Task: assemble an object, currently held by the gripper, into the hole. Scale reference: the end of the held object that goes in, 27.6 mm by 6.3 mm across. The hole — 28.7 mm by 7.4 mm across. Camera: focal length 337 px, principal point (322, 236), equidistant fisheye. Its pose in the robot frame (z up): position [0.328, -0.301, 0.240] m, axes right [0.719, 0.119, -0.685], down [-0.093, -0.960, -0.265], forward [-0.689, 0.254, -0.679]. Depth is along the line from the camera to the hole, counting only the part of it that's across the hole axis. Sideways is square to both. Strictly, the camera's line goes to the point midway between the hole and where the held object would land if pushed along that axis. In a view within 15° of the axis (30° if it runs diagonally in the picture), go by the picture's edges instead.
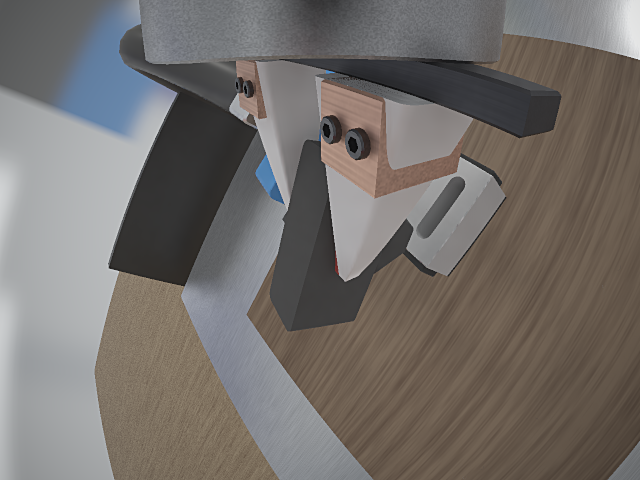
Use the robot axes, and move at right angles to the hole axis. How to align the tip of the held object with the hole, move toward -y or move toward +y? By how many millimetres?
+y, 13.8 mm
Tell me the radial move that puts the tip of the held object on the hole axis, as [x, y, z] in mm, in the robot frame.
[10.2, 13.8, 0.0]
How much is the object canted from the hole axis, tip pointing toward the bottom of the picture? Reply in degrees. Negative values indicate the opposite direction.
-21
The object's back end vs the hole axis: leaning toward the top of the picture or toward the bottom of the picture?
Down
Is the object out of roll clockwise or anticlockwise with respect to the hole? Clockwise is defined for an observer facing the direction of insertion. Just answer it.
Anticlockwise
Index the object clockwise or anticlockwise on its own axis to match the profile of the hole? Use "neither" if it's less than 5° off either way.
neither
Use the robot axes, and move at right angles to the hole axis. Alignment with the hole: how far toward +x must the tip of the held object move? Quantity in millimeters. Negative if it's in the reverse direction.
10.2
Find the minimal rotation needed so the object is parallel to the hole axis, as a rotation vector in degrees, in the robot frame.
[-13, 17, 0]
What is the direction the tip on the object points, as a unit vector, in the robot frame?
[0.27, 0.24, -0.93]
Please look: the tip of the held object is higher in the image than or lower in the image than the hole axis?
Lower
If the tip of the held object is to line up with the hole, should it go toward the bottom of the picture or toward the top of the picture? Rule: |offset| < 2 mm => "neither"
Up
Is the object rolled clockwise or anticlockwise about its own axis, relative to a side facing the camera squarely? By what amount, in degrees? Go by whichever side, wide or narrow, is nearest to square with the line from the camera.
Clockwise, 32°
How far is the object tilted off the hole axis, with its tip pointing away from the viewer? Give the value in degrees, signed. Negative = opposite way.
-6
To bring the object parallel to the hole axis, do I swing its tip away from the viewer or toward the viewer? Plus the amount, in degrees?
Away, 6°
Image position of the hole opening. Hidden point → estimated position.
(440, 207)
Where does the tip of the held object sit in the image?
(407, 239)
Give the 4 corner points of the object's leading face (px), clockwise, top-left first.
(410, 224), (414, 228), (403, 253), (399, 250)
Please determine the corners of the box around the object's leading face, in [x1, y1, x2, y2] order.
[399, 224, 414, 253]
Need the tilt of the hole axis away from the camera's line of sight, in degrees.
31°
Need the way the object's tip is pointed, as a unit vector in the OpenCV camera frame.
[0.86, -0.01, 0.51]
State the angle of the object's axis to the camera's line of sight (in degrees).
45°
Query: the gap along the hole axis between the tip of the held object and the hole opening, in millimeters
7.8 mm
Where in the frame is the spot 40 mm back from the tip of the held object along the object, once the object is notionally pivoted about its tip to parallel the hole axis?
(337, 204)
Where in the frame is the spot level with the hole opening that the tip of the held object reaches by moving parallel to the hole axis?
(416, 244)
